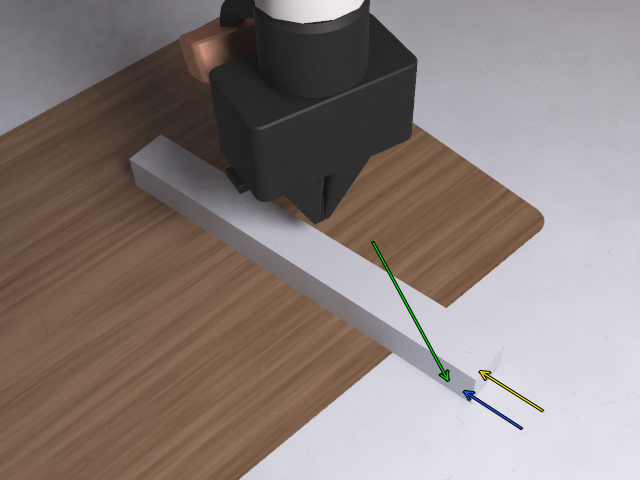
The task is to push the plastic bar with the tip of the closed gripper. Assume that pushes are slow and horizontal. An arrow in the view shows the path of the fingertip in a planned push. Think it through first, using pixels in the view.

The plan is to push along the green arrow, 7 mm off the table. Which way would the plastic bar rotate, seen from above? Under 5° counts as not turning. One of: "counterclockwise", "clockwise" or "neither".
Center of mass: (301, 256)
Path: (372, 242) to (447, 379)
Looking along the push, its line passes 47 mm left of the center of mass.
Pushing on the left turns it clockwise.
Answer: clockwise
